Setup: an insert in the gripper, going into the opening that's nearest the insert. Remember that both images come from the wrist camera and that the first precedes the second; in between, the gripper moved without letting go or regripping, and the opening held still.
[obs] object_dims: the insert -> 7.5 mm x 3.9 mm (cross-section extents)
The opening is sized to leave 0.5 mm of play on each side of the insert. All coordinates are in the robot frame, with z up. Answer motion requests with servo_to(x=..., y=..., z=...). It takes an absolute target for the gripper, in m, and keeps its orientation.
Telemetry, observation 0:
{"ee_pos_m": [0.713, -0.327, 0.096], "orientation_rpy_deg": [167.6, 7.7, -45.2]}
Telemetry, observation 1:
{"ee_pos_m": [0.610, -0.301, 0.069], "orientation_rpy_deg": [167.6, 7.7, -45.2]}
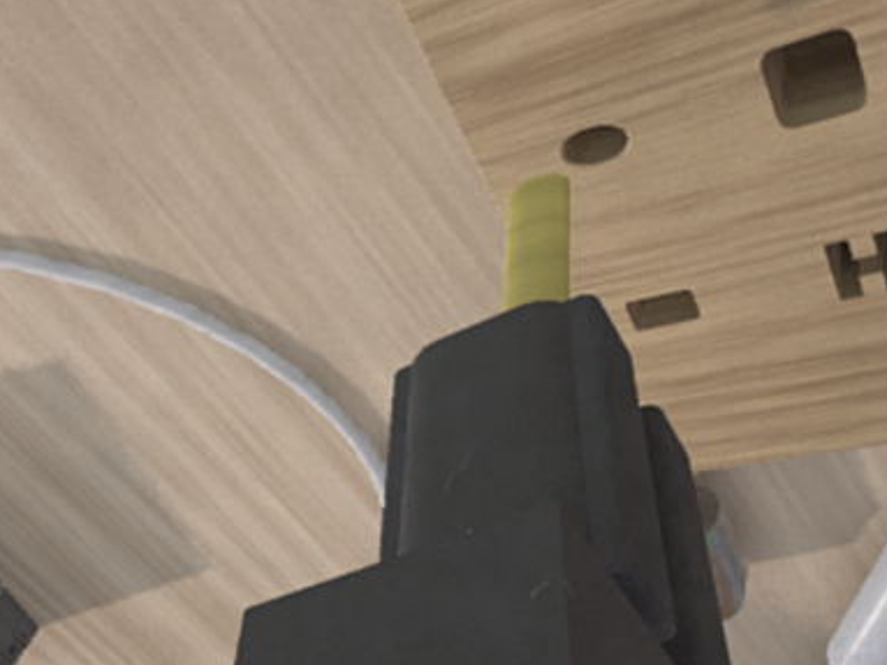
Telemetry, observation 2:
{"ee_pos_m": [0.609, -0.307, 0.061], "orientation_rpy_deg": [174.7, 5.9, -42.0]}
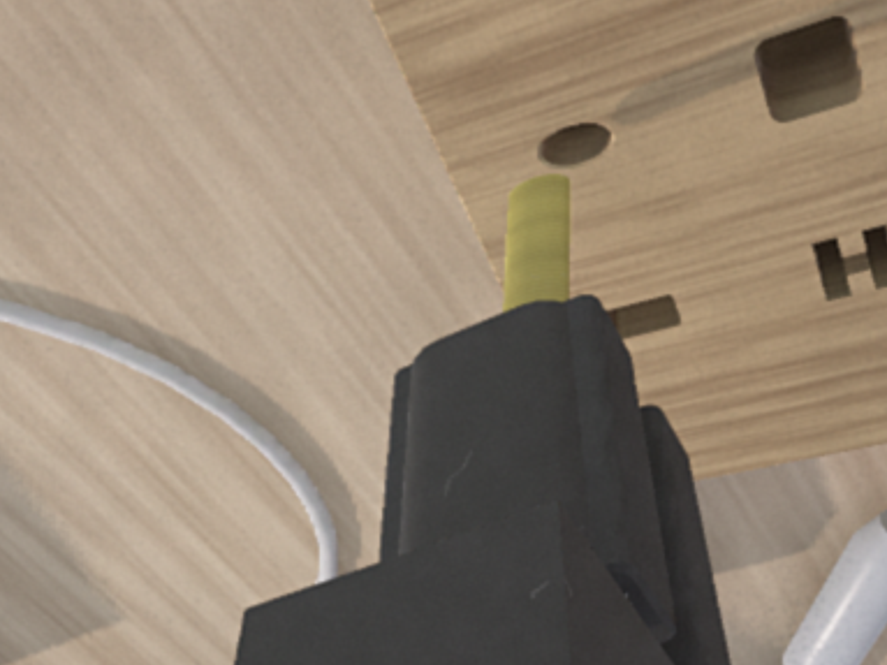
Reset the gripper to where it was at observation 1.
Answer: servo_to(x=0.610, y=-0.301, z=0.069)
